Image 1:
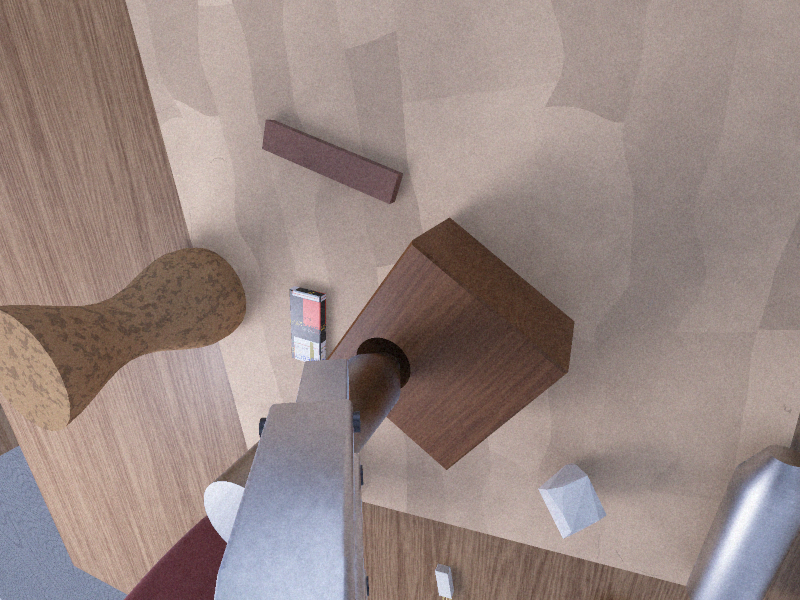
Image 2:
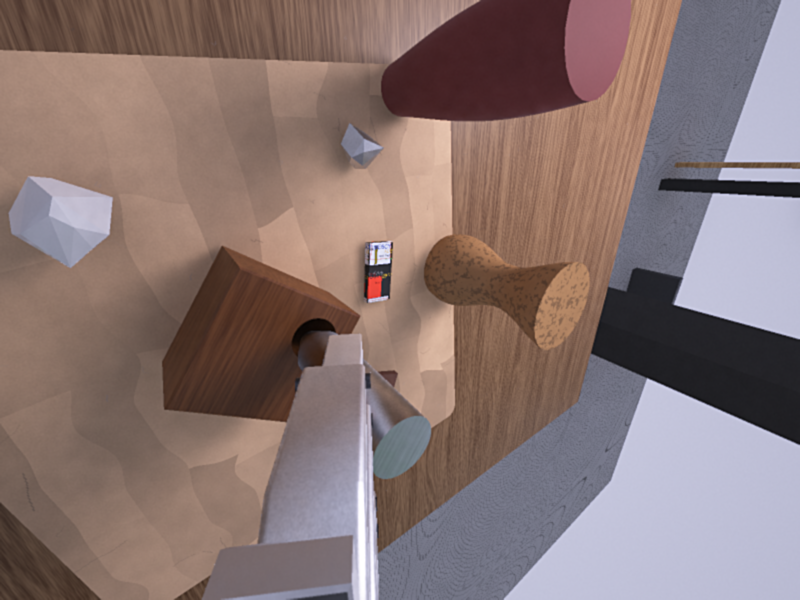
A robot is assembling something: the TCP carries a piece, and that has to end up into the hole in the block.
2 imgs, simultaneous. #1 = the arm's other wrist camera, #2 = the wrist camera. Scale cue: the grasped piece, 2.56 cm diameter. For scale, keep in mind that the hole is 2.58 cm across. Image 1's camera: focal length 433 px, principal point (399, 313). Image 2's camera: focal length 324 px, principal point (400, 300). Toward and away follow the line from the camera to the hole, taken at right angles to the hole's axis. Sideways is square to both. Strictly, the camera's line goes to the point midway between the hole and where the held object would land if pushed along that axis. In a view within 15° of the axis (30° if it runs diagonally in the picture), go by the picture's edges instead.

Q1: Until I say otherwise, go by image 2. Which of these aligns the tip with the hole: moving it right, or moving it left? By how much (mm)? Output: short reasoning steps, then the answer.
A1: Tip at (311, 341), hole at (314, 339)
Gap along the axis ≈ 0.2 mm
Pushed straight in, it lands at (311, 341)
Its miss has a component of 3.8 px left
Scale that way ≈ 1.87 px/mm
Offset = 3.8 / 1.87 = 2.0 mm
So: 2.0 mm right

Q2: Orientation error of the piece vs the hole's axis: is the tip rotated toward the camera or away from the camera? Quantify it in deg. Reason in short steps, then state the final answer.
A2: If it were straight, the piece would be seen about 34° from end-on
It's seen about 34° from end-on
Its rear end leans 34 - 34 = 0°
So: 0 degrees
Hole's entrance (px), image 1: (382, 364)
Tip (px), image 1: (386, 365)
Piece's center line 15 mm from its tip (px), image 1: (371, 382)
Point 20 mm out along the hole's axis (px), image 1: (360, 388)
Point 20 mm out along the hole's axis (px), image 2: (329, 355)
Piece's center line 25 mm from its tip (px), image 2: (329, 362)
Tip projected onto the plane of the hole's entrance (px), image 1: (387, 365)
